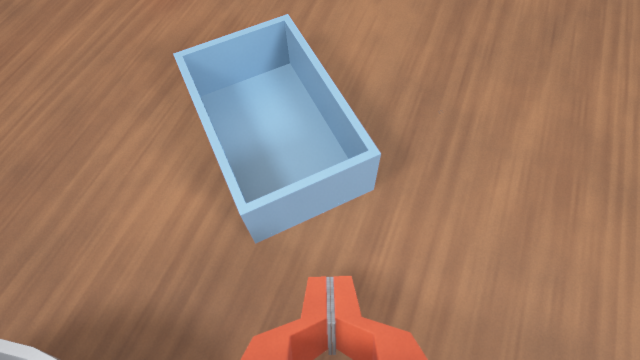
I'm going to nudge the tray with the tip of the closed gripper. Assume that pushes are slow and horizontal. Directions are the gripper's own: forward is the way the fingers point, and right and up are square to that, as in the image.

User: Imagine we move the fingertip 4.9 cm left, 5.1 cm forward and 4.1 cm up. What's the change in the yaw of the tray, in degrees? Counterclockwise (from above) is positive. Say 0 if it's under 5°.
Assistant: -28

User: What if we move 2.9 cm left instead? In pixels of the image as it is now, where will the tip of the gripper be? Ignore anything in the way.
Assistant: (261, 293)

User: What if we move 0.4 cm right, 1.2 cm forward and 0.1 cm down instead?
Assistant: (338, 274)

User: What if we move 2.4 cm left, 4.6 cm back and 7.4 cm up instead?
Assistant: (224, 166)
